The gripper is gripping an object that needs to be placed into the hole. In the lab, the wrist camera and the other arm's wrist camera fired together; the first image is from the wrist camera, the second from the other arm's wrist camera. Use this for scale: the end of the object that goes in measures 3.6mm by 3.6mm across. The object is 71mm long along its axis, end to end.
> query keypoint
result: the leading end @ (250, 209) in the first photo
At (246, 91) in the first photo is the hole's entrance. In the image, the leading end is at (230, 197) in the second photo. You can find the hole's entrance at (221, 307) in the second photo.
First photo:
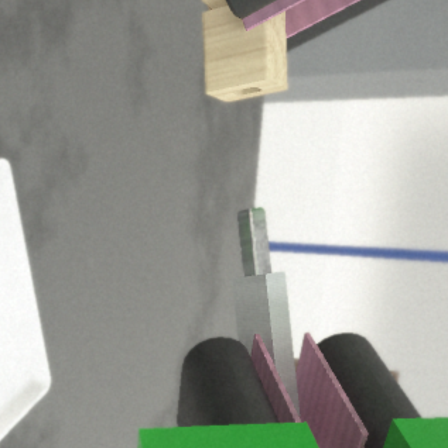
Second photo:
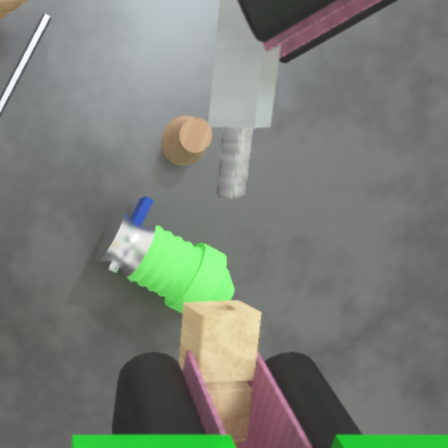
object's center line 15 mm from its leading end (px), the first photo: (260, 301)
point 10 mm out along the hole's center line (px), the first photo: (249, 157)
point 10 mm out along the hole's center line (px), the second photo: (226, 247)
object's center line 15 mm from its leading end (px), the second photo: (242, 95)
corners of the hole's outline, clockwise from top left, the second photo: (204, 305), (228, 304), (237, 309), (213, 310)
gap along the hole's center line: 1.80 cm
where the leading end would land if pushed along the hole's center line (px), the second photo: (220, 307)
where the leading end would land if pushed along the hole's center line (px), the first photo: (246, 91)

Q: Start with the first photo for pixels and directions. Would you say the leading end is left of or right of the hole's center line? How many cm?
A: 0.01 cm left

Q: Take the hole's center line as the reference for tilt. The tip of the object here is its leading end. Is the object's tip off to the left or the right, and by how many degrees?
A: The left, 4°

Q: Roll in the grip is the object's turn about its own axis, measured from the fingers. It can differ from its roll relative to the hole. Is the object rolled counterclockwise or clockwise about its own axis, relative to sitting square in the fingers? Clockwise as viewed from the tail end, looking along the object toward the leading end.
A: clockwise

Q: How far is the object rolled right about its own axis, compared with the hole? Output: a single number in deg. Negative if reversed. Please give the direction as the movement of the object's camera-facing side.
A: -32
